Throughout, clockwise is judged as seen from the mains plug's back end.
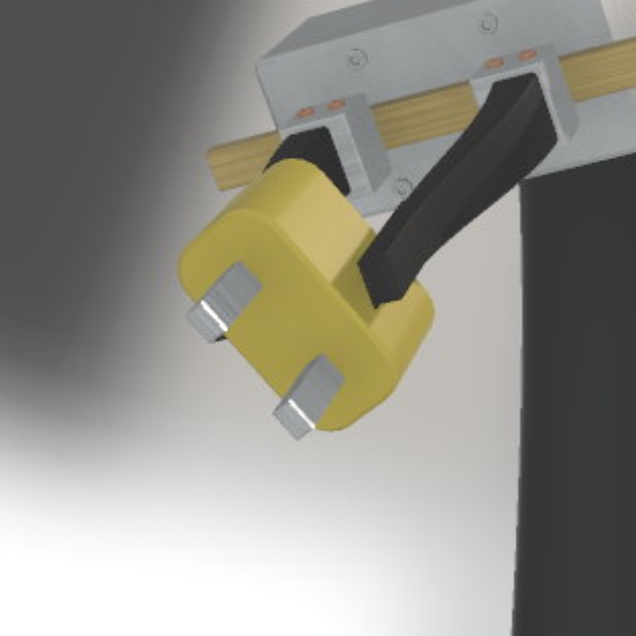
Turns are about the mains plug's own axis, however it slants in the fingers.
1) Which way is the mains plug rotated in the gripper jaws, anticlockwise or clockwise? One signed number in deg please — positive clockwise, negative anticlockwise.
23
